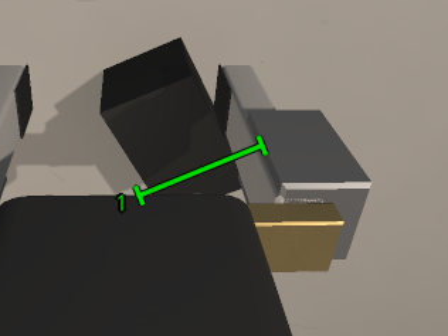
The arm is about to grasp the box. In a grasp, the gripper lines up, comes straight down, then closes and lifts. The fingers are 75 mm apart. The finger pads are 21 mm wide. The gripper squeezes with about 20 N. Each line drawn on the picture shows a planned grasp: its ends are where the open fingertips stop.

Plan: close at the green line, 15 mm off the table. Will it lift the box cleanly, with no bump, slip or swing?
Yes.
